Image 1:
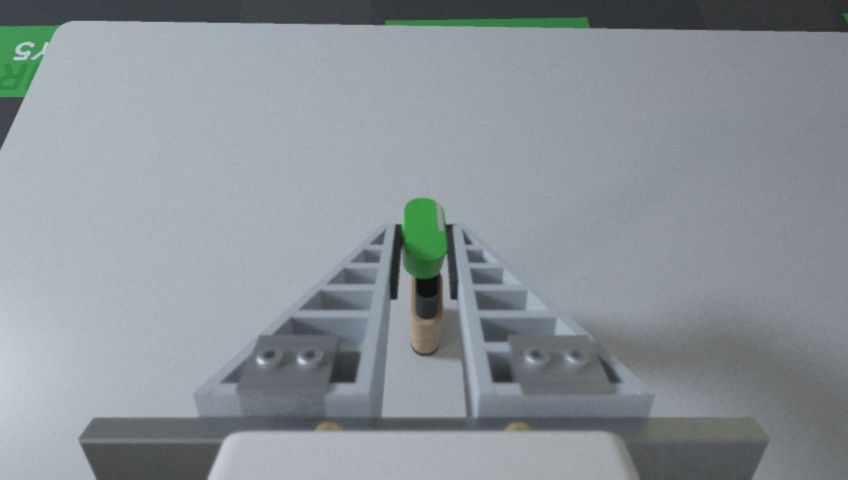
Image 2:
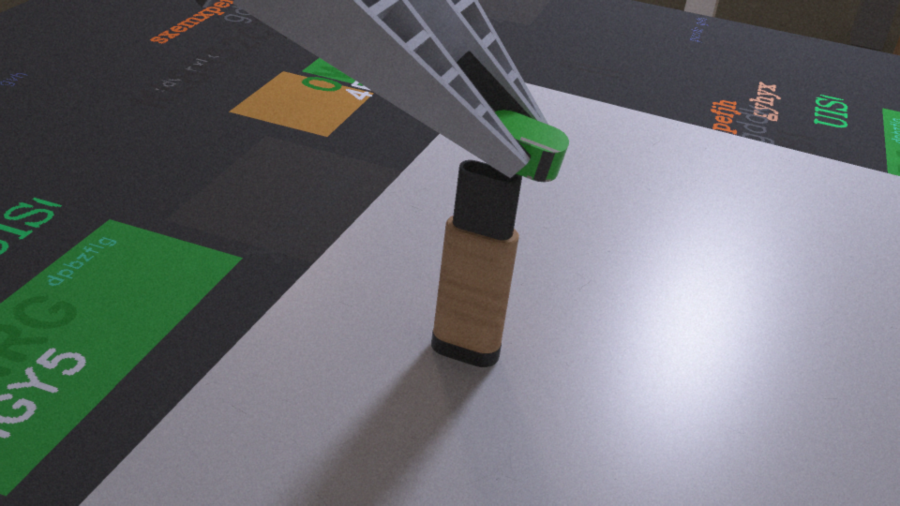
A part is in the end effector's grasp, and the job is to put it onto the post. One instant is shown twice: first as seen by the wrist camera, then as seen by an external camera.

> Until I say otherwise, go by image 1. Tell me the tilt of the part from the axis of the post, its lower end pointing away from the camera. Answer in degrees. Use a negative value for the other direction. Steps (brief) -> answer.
If it were straight, the part would be seen about 25° from end-on
It's seen about 35° from end-on
Its tail end leans 35 - 25 = 10° further from the camera, so its lower end points nearer to the camera
So: -10

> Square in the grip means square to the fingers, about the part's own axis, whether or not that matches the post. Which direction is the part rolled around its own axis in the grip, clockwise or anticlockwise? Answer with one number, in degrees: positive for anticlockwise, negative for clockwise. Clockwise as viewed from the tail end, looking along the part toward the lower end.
4

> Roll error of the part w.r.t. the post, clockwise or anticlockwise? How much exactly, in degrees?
3 degrees anticlockwise

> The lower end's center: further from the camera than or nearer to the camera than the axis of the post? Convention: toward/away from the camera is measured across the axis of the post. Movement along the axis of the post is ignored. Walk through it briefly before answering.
Image 1: lower end at (421, 247), post at (427, 274)
Image 2: lower end at (519, 161), post at (490, 171)
Let g be the gap along the axis, d the offset away from image 1's camera, and s the offset to the right in image 1
s ≈ -2.5 mm
In image 1 it looks 9.5 mm out along the axis: 0.38 g + 0.93 d + 0.02 s = 9.5
In image 2 it looks 4.4 mm out along the axis: 0.88 g - 0.13 d - 0.45 s = 4.4
Solving: g = 4.9 mm, d = 8.3 mm
So: Further

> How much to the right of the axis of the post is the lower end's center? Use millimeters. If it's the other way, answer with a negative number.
-2.5

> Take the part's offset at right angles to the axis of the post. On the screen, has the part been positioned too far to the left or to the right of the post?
It has been positioned too far to the left.
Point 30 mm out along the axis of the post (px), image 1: (429, 237)
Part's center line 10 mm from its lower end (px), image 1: (424, 231)
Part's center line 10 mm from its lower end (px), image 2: (527, 136)
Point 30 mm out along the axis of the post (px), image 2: (502, 86)
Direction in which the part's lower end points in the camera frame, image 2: [-0.21, 0.72, 0.67]
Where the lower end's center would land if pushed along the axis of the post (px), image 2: (517, 174)
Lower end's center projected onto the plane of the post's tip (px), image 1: (421, 253)
